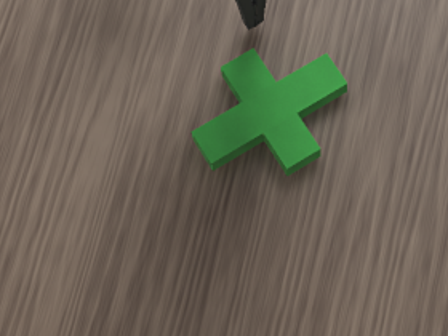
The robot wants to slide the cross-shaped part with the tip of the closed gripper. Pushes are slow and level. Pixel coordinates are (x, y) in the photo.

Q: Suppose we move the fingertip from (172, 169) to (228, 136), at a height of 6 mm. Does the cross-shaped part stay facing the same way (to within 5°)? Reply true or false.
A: true
